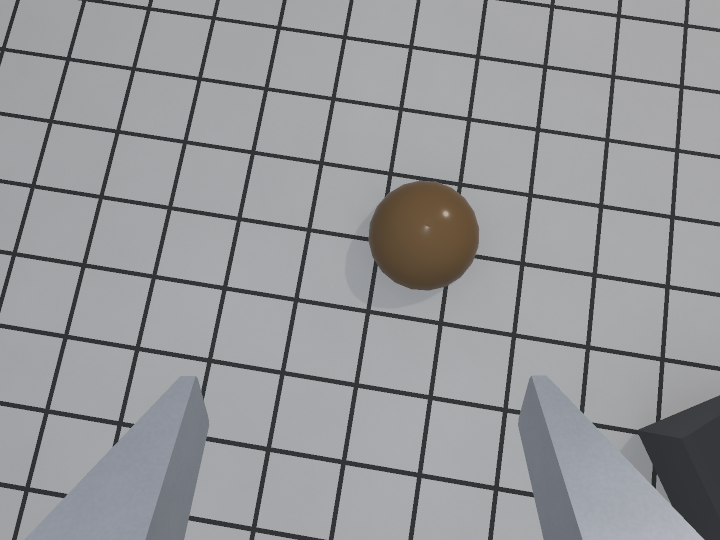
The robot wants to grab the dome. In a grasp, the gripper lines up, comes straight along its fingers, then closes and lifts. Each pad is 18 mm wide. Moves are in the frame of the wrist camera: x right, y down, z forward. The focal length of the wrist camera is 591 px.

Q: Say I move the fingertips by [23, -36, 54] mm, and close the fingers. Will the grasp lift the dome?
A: No.

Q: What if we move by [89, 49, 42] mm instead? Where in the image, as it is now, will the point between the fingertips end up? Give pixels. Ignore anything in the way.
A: [656, 530]

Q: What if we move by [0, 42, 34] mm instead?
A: [362, 520]

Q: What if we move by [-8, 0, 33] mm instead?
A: [334, 374]

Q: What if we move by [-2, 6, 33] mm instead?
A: [356, 395]

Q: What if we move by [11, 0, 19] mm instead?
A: [403, 383]

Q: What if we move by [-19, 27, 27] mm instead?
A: [294, 473]

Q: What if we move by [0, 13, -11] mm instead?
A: [363, 472]
